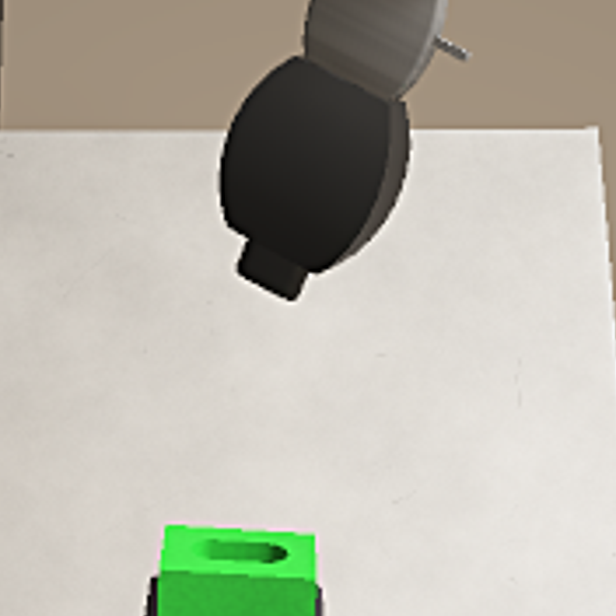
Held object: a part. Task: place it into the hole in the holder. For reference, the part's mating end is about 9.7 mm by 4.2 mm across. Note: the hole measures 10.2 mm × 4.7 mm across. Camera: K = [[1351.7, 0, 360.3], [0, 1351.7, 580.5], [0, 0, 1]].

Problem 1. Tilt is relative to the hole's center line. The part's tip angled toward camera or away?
away
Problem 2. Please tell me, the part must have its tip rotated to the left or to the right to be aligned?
To the right.
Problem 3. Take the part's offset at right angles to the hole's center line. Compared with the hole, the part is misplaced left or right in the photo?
Right
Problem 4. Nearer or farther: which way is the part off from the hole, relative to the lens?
Farther
